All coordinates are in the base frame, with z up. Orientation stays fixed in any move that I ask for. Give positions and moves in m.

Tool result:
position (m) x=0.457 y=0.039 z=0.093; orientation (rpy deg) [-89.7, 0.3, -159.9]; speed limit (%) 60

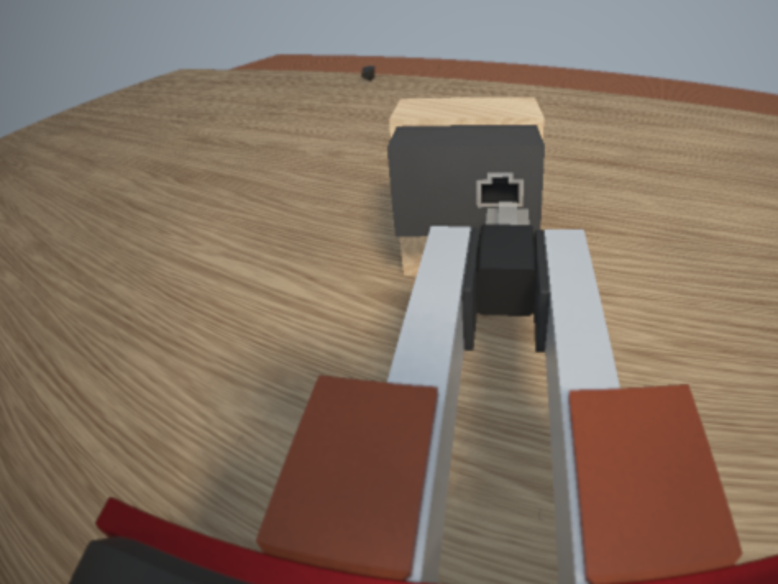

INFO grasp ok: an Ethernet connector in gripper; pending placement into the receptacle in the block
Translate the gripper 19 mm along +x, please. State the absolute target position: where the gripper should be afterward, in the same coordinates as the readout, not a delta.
x=0.476 y=0.039 z=0.093

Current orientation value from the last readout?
[-89.7, 0.3, -159.9]
